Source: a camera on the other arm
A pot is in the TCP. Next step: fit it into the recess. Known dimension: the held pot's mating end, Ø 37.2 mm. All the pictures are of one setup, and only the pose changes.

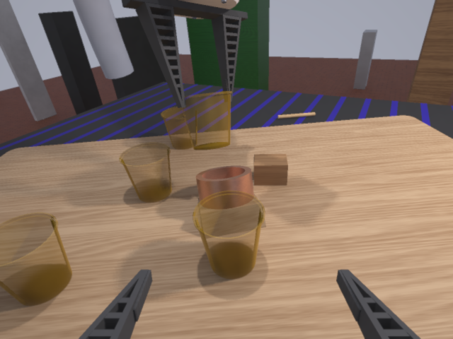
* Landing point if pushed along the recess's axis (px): (215, 171)

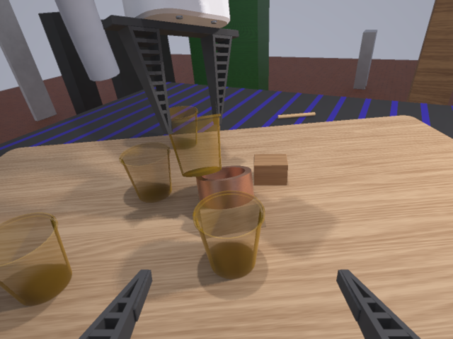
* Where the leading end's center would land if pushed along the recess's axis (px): (202, 178)

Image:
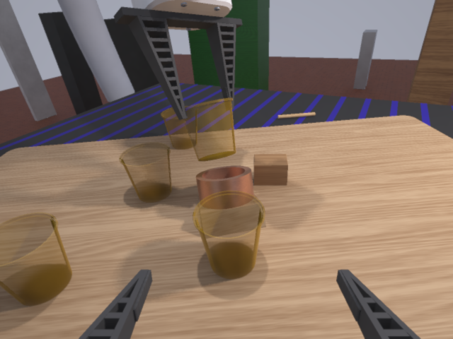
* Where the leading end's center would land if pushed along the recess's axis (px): (219, 173)

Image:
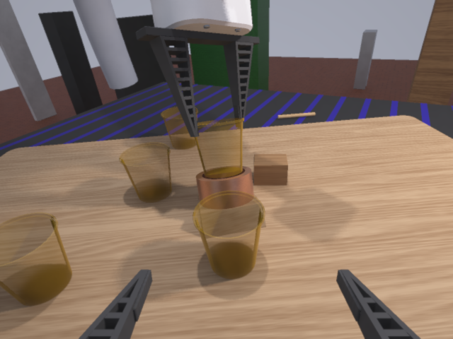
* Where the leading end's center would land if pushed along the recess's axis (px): (223, 172)

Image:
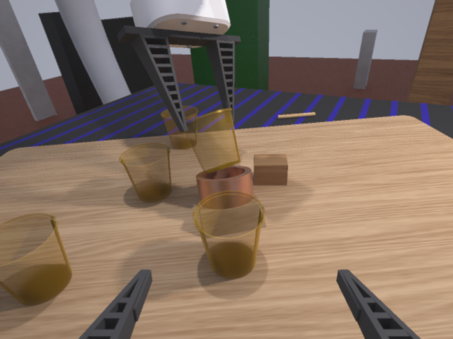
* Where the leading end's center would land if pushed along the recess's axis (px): (223, 173)
